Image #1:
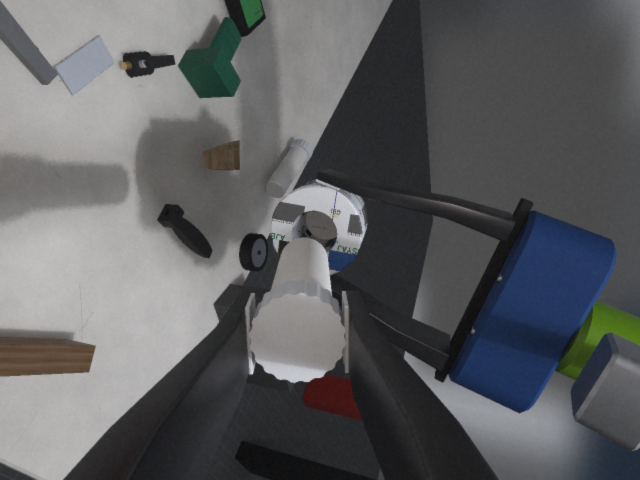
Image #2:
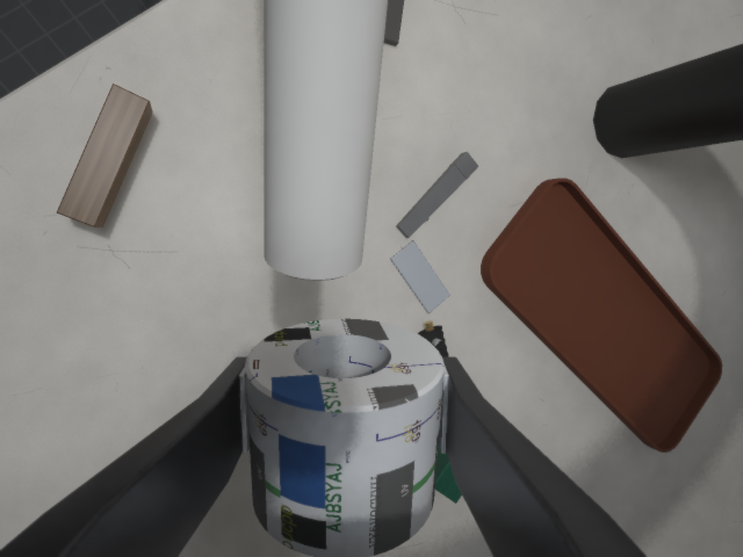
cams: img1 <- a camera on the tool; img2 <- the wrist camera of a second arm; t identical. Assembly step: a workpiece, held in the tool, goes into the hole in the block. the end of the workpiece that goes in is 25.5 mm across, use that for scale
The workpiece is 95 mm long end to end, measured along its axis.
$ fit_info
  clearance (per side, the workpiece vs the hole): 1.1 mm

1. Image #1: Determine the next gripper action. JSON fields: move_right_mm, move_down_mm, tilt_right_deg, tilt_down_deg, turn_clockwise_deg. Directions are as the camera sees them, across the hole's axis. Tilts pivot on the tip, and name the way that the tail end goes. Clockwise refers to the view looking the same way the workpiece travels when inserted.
{"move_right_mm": 0.1, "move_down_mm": -8.2, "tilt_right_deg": -11, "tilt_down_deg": 1, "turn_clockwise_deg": 0}
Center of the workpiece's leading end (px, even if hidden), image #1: [304, 260]
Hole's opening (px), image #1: [314, 233]
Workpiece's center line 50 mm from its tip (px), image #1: [301, 292]
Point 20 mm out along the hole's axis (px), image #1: [307, 241]
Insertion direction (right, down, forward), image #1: [0.18, -0.23, 0.96]
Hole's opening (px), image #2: [342, 354]
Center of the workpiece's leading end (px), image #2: [313, 259]
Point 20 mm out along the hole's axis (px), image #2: [343, 287]
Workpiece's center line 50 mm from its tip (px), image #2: [323, 54]
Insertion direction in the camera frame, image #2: [-0.02, 0.95, 0.30]
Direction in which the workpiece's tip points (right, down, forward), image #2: [-0.09, 0.88, 0.46]
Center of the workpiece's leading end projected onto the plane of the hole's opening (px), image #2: [314, 358]
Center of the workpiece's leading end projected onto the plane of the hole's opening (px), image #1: [314, 247]
